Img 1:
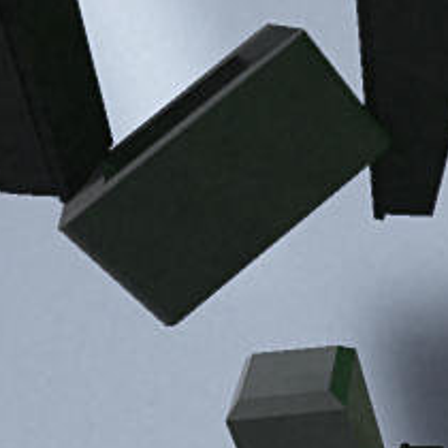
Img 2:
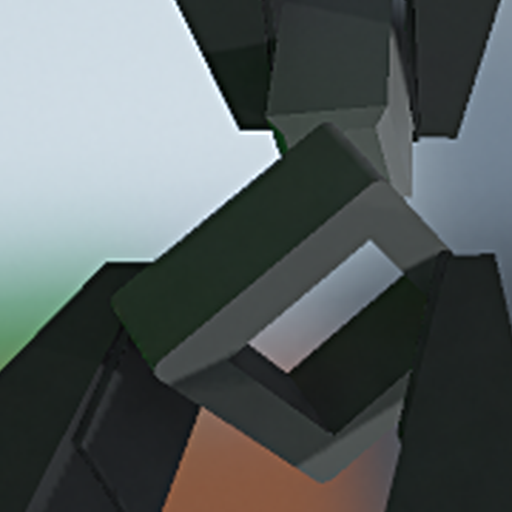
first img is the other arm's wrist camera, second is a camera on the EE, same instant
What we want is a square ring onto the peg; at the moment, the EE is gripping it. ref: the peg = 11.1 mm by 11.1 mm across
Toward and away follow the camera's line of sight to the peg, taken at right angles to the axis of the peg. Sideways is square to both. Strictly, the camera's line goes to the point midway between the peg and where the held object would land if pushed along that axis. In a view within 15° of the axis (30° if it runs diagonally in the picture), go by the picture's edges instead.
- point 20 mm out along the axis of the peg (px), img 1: [218, 167]
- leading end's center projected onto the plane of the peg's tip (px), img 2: [312, 168]
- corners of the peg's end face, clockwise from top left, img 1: [252, 353], [337, 345], [328, 390], [237, 399]
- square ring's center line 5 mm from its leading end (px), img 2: [326, 312]
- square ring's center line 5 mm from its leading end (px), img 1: [220, 162]
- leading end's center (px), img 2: [301, 280]

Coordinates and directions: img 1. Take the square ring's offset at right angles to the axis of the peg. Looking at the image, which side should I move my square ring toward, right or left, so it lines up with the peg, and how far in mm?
Left, 2.4 mm

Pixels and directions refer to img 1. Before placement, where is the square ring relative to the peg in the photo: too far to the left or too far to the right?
It's too far to the right.
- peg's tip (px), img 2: [341, 167]
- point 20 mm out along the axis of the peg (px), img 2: [330, 310]
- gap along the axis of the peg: 16.0 mm

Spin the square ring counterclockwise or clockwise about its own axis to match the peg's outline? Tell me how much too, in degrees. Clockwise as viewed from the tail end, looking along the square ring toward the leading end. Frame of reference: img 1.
clockwise, 22 degrees

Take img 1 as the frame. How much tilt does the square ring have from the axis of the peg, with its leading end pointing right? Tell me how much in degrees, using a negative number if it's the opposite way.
26

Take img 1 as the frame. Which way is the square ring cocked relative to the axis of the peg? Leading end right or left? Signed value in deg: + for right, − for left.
26

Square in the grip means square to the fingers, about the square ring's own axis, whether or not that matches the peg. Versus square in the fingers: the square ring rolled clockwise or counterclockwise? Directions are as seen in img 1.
counterclockwise

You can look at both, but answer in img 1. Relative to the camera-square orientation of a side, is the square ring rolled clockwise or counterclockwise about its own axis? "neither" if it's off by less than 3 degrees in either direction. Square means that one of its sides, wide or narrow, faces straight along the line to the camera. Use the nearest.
neither
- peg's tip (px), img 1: [289, 371]
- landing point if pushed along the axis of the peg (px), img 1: [316, 369]
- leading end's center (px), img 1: [265, 211]
